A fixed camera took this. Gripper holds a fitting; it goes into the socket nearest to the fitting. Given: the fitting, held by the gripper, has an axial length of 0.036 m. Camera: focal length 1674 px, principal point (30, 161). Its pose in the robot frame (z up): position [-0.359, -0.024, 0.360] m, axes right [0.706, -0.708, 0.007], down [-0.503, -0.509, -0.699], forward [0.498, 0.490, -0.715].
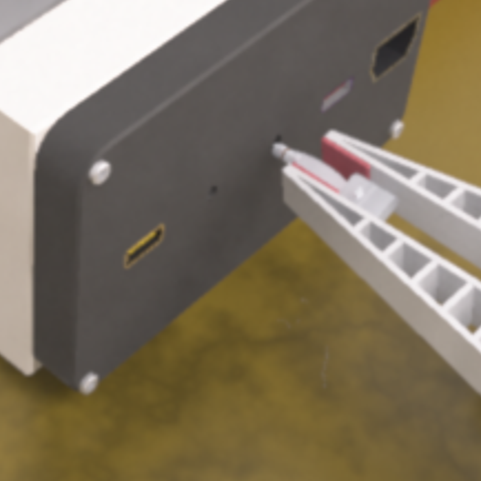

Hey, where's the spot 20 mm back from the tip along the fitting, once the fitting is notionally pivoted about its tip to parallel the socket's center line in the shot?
(336, 188)
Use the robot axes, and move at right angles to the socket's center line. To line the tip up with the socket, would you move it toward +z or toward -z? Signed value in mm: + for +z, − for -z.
2.3
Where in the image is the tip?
(276, 149)
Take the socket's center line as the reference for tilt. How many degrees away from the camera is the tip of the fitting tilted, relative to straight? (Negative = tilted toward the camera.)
6°
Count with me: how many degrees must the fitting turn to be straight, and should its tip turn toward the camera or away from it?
6 degrees, toward the camera.
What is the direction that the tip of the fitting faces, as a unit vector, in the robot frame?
[0.05, 0.99, -0.10]
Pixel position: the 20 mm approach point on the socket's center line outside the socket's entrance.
(337, 181)
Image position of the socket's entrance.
(276, 142)
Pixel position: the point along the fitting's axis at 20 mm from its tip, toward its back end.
(335, 185)
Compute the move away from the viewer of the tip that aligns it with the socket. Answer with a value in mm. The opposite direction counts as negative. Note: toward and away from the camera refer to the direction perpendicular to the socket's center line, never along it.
-1.7
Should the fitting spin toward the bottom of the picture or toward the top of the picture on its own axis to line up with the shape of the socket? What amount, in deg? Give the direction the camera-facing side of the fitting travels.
Can't tell exactly from this view: somewhere between 75° up and 11° up. A closer look or another angle would help.
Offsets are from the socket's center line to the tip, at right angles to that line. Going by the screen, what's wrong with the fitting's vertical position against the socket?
It's low
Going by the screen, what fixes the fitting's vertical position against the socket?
Bring it higher
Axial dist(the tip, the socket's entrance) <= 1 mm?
yes
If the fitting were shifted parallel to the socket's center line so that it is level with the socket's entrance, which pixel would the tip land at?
(275, 148)
